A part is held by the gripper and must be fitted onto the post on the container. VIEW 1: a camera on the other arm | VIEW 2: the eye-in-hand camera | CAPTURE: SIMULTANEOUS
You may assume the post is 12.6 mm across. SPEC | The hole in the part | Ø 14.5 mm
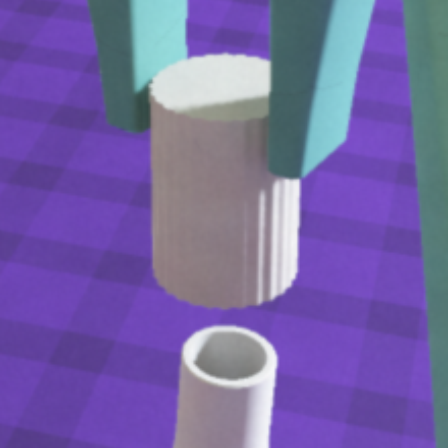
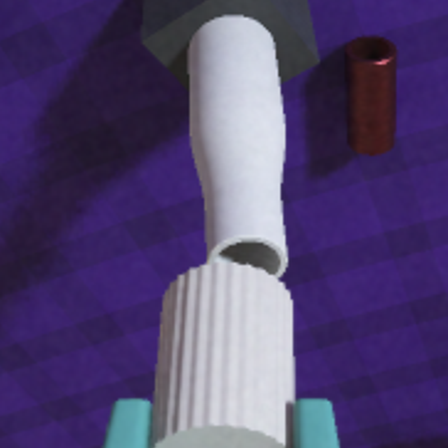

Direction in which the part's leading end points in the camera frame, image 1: [0.00, 0.91, 0.41]
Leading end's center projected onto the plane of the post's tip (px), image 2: (224, 252)
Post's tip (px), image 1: (228, 354)
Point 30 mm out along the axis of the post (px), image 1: (246, 161)
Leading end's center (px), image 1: (224, 267)
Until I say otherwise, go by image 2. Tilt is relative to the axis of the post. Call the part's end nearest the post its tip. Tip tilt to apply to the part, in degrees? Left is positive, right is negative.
+4.2°
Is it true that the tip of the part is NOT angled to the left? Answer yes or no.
yes
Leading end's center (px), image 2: (227, 306)
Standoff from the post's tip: 10.9 mm
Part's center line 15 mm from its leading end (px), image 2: (224, 391)
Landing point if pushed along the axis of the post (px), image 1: (218, 333)
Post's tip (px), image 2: (247, 264)
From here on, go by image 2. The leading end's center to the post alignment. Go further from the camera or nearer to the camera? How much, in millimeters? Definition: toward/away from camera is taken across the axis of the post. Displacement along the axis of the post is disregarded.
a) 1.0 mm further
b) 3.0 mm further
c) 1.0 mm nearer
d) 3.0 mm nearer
b
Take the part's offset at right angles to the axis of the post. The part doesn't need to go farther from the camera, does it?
Yes, it does.
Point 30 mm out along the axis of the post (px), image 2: (259, 426)
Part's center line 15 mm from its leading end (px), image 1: (225, 167)
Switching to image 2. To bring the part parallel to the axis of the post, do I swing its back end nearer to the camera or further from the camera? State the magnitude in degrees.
0.2 deg further
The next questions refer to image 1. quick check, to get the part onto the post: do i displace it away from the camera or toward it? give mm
toward the camera, 4.2 mm
